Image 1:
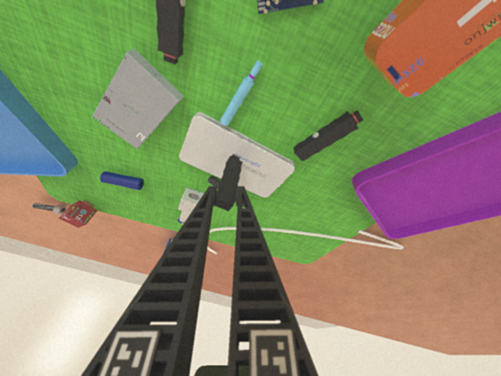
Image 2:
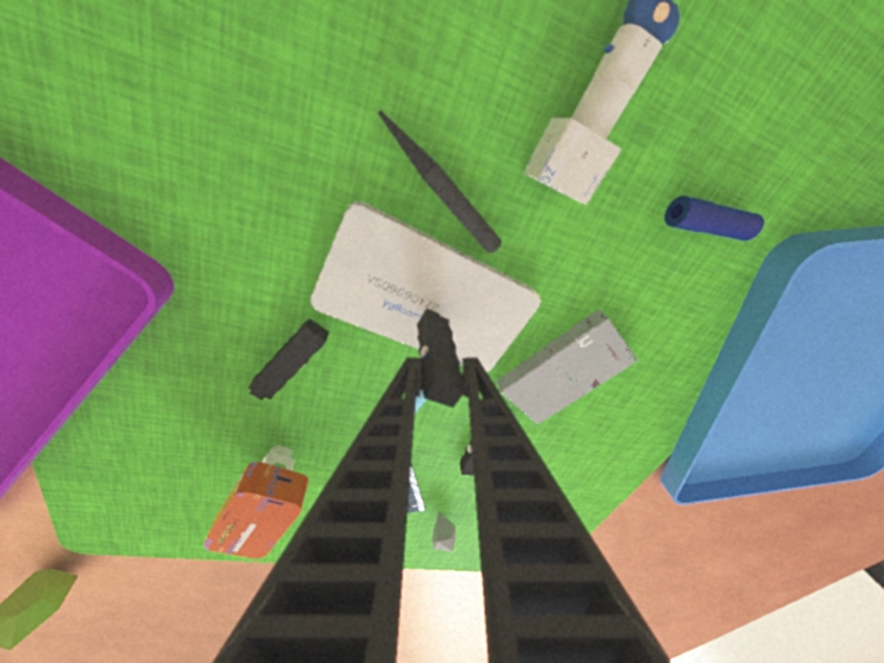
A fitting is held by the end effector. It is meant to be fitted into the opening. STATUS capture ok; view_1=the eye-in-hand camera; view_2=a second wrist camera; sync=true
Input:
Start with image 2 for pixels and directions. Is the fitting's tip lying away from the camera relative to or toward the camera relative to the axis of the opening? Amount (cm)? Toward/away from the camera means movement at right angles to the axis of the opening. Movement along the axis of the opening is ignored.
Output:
0.0 cm
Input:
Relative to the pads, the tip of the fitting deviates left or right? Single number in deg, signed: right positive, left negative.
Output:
-6.2
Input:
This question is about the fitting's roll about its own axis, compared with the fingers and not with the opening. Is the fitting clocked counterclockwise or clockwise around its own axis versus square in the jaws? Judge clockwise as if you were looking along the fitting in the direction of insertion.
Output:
clockwise
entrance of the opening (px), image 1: (235, 157)
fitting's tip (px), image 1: (235, 158)
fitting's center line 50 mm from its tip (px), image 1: (224, 201)
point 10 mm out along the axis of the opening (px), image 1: (233, 164)
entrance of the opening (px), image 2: (431, 315)
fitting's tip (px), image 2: (432, 316)
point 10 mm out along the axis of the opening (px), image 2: (433, 326)
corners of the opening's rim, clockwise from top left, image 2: (427, 308), (441, 314), (436, 322), (422, 317)
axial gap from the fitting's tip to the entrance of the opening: 0.1 cm
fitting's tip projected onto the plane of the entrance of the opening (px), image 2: (431, 315)
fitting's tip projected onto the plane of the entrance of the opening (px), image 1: (235, 157)
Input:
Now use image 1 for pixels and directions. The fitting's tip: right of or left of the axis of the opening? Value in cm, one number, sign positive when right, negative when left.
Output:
0.0
